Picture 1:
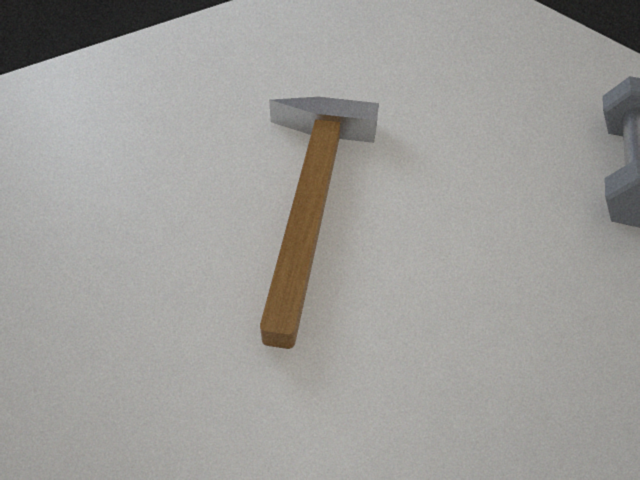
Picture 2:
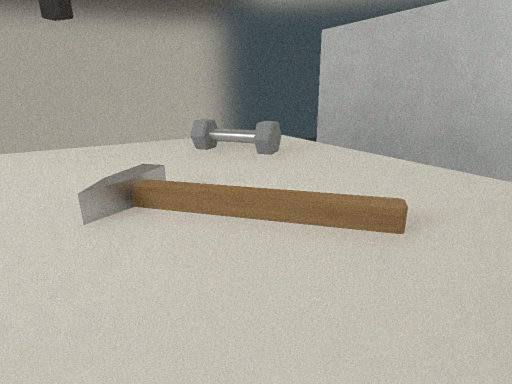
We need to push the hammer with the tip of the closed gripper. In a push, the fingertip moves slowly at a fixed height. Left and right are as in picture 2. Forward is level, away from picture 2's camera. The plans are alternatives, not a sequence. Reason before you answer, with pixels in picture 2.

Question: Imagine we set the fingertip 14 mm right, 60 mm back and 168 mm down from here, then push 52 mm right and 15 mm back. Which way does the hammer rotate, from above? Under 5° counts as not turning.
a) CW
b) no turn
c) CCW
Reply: Center of mass: (145, 189)
Path: (71, 214) to (123, 220)
Looking along the push, its line passes 58 mm right of the center of mass.
Pushing on the right turns it counterclockwise.
Answer: c

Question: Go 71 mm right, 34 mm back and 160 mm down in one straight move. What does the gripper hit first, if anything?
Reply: Path of the gripper's tip: (58, 18) to (144, 196)
Height above the table: 173 mm to 13 mm
After 163 mm, a finger hits the hammer at (129, 180).
Answer: The hammer

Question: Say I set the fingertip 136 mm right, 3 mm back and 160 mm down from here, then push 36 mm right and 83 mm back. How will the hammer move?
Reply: Center of mass: (145, 189)
Path: (214, 186) to (246, 215)
Looking along the push, its line passes 69 mm left of the center of mass.
Pushing on the left turns it clockwise.
Answer: It slides, and turns clockwise by about 25° (seen from above).

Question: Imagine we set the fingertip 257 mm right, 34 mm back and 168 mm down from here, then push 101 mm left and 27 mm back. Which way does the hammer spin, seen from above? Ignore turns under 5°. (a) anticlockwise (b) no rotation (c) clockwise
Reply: Center of mass: (145, 189)
Path: (335, 202) to (229, 213)
Looking along the push, its line passes 68 mm left of the center of mass.
Pushing on the left turns it clockwise.
Answer: c

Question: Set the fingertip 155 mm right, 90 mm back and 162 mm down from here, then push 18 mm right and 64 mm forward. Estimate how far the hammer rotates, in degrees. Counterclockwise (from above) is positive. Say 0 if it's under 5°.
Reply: Center of mass: (145, 189)
Path: (226, 219) to (249, 194)
Looking along the push, its line passes 106 mm right of the center of mass.
Pushing on the right turns it counterclockwise.
Answer: 21
